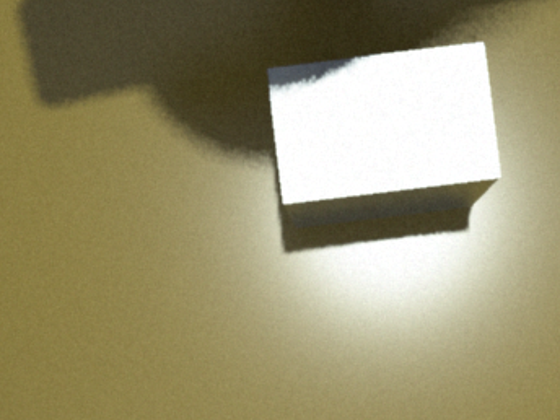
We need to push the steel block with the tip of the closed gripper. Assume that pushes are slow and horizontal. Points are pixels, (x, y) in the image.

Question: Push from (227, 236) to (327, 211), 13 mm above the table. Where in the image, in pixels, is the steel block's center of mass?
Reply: (380, 144)

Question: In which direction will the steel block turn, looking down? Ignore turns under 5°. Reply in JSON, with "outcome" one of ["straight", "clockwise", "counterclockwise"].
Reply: {"outcome": "counterclockwise"}
